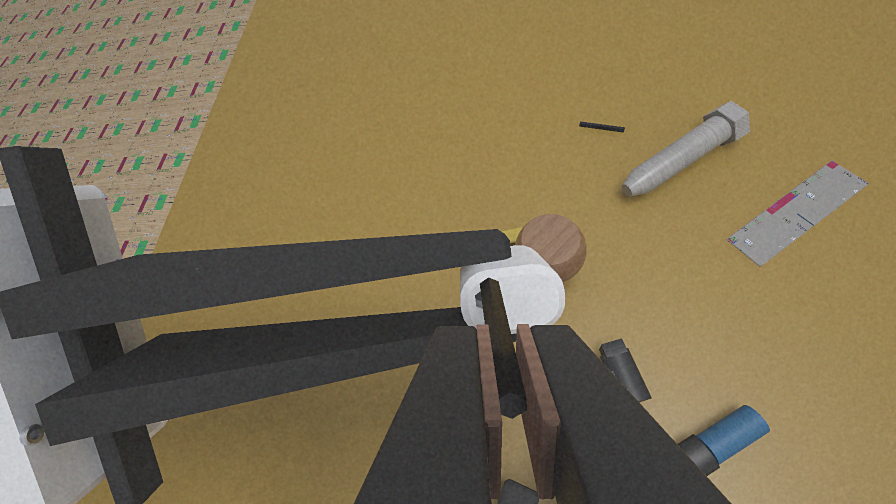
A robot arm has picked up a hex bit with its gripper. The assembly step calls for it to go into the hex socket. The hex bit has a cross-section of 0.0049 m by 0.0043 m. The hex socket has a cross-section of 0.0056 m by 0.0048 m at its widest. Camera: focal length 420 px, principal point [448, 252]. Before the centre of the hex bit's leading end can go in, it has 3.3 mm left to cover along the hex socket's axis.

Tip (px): [489, 286]
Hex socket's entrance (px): [485, 299]
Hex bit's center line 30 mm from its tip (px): [503, 364]
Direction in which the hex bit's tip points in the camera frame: [0.02, -0.33, 0.94]
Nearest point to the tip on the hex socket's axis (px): [486, 304]
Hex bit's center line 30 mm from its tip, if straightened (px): [503, 339]
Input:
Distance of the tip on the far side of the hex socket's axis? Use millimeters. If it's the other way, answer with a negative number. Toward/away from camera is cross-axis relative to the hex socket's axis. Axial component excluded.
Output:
-3.8
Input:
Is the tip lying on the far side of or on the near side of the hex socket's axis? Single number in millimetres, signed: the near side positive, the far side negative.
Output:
3.8
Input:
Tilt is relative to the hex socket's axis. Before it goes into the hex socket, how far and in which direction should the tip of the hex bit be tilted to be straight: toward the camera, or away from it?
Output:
8° away from the camera
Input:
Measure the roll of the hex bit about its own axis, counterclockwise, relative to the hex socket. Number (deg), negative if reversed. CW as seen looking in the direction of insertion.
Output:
-1
